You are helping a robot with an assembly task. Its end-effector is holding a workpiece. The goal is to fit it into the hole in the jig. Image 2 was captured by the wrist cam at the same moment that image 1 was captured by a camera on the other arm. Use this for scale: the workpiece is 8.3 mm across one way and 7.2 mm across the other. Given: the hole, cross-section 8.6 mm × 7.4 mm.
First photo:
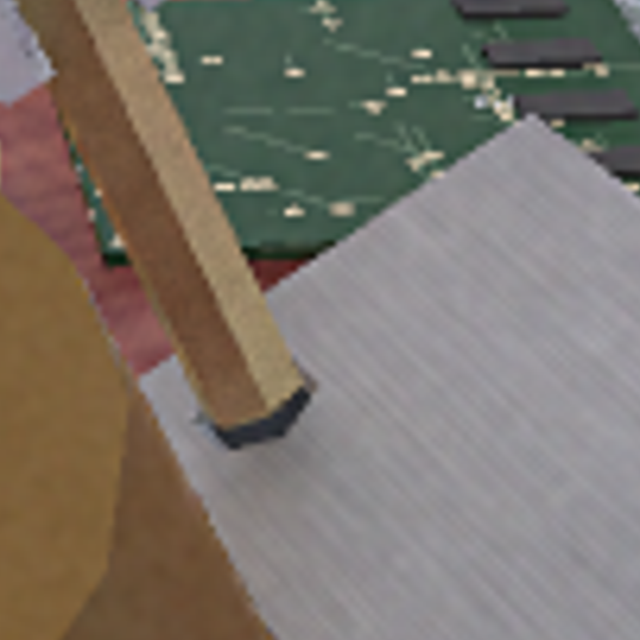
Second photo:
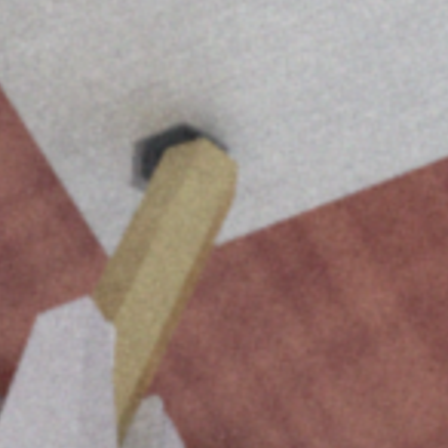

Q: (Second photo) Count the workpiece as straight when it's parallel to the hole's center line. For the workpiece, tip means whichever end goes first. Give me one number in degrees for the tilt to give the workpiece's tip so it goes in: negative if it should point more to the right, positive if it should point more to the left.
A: +15°

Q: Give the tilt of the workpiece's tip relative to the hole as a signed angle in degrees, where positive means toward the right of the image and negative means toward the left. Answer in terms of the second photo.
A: +15°

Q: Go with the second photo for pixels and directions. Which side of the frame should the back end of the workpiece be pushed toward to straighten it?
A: Right

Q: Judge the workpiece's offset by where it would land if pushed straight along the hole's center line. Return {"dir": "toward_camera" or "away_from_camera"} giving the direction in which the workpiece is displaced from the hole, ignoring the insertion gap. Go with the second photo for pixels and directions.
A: {"dir": "toward_camera"}

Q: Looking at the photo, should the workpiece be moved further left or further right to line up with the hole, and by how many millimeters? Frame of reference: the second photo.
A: Further left, 2.3 mm

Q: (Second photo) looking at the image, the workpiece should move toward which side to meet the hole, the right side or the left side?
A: the left side

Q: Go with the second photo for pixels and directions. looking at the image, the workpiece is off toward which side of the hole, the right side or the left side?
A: the right side
